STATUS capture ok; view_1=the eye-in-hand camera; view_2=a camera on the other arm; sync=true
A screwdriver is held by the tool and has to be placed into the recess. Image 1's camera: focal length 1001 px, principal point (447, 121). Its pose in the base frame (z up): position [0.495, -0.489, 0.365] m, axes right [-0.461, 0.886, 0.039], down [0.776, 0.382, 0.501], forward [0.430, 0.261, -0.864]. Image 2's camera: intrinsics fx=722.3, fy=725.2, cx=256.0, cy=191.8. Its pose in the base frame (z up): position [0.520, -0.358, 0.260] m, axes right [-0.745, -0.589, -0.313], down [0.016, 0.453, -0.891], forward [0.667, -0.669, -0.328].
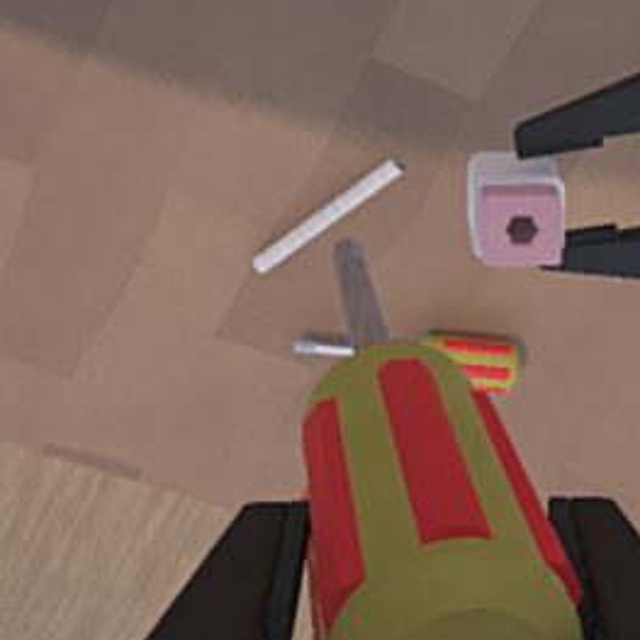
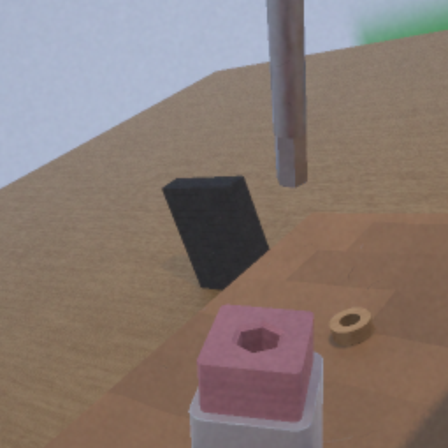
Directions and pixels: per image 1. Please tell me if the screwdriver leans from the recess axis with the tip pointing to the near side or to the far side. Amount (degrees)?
Near side, 1°

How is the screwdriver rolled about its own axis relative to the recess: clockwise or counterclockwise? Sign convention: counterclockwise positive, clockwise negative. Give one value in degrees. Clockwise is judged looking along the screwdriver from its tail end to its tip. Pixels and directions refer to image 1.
+20

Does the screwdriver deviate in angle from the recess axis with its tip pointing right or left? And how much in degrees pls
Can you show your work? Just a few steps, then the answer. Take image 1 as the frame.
Tip at (346, 251)
50 mm back along its center line: (381, 381)
If it were straight, that would be at (318, 382)
The difference has a component of 62.3 px right
At about 7.4 px/mm, that's 62.3 / 7.4 = 8.4 mm
Its tail end leans asin(8.4 / 50) = 10° that way, so its tip points left
Final answer: Left, 10°

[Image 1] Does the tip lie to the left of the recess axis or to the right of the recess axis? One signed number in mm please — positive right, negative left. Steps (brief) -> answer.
Tip at (346, 251), recess at (522, 231)
Gap along the axis ≈ 10.5 mm
Pushed straight in, it lands at (350, 232)
Its miss has a component of 171.2 px left
Scale that way ≈ 5.15 px/mm
Offset = 171.2 / 5.15 = 33.2 mm
Final answer: -33.2
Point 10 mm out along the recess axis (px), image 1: (527, 249)
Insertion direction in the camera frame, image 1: [-0.02, -0.23, 0.97]
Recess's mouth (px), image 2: (258, 336)
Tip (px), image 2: (292, 181)
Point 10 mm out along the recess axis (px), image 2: (256, 274)
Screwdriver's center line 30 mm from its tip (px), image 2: (285, 16)
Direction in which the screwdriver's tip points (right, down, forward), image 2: [0.06, 0.85, 0.53]
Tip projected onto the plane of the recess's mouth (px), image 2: (292, 234)

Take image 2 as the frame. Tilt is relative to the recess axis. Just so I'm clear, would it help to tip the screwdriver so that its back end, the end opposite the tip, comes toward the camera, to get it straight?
No
